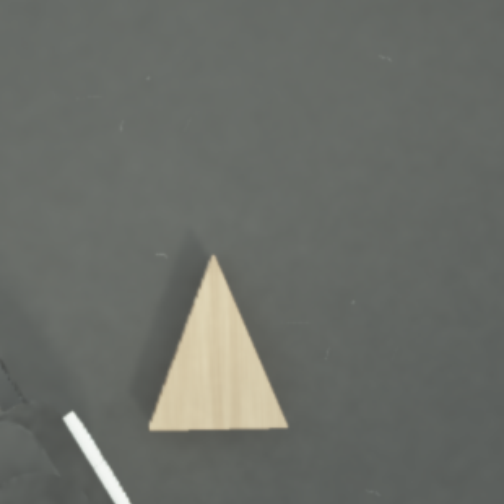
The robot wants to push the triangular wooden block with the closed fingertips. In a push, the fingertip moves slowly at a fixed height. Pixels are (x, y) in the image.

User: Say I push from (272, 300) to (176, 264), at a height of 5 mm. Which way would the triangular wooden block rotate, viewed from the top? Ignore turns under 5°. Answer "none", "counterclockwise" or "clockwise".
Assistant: counterclockwise
